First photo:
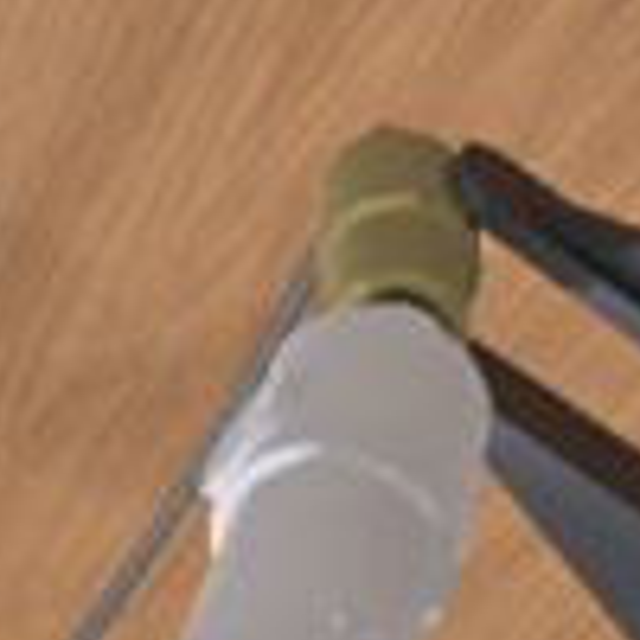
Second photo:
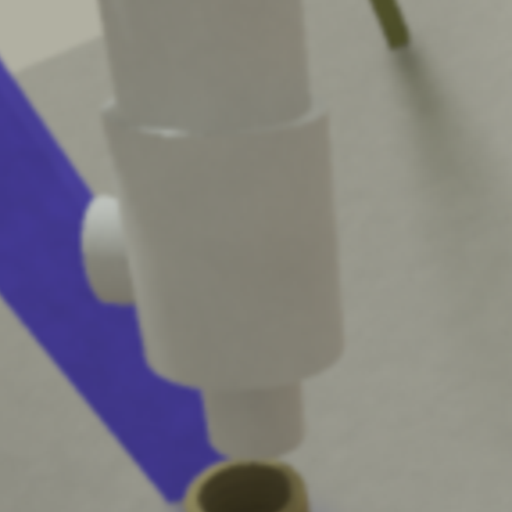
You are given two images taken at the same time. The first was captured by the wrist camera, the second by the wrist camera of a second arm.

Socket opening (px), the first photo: [400, 335]
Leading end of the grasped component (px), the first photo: [397, 350]
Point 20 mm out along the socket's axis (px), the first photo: [401, 466]
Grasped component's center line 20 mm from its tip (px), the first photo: [361, 464]
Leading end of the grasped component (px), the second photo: [259, 438]
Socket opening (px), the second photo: [245, 493]
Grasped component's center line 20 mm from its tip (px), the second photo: [235, 255]
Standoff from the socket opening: 6 mm
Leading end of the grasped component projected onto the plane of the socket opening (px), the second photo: [268, 483]
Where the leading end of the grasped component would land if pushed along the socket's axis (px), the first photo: [397, 310]
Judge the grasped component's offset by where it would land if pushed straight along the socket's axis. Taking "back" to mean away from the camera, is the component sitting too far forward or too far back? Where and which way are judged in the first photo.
too far forward
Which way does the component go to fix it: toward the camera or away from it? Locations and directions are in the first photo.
Away from the camera, 3 mm.
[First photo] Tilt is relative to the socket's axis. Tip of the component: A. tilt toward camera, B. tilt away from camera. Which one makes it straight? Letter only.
A
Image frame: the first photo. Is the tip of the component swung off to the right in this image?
Yes.
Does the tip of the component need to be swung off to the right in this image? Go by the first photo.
No.
